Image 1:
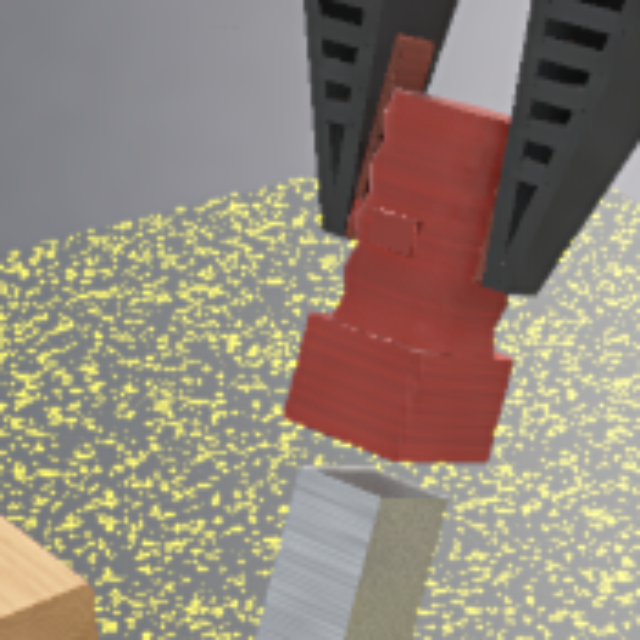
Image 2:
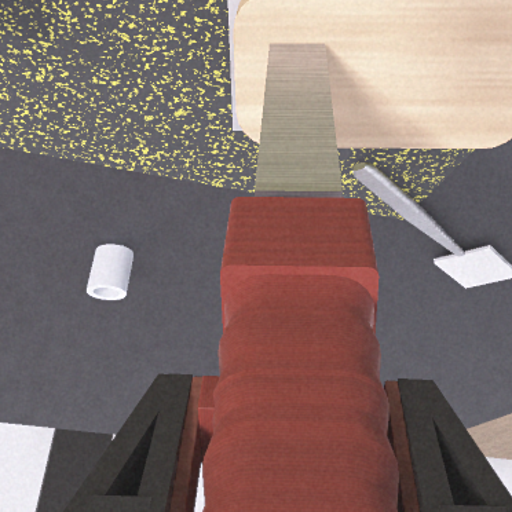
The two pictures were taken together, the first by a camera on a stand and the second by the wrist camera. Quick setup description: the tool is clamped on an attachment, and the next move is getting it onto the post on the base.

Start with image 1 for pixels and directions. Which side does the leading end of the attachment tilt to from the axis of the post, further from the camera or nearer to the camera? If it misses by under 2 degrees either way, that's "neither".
neither
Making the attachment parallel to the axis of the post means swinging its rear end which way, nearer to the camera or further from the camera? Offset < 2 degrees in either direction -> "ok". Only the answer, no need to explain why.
ok
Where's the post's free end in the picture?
[375, 481]
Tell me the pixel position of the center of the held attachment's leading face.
[385, 440]
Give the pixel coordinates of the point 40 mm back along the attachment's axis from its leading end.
[455, 171]
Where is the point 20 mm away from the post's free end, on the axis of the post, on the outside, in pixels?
[409, 347]
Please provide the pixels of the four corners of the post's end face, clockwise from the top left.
[300, 464], [370, 465], [448, 497], [380, 497]
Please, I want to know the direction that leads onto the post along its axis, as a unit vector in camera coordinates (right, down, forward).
[-0.25, 0.97, 0.03]
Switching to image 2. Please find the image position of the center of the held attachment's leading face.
[298, 250]
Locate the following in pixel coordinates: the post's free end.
[298, 226]
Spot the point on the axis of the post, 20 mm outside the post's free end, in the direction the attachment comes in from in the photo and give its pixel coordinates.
[298, 317]
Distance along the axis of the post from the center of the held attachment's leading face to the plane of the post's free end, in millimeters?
6.1 mm
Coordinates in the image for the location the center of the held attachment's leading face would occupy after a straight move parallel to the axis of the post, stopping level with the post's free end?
[298, 226]
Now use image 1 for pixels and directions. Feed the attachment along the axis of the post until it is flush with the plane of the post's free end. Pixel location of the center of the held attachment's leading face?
[375, 481]
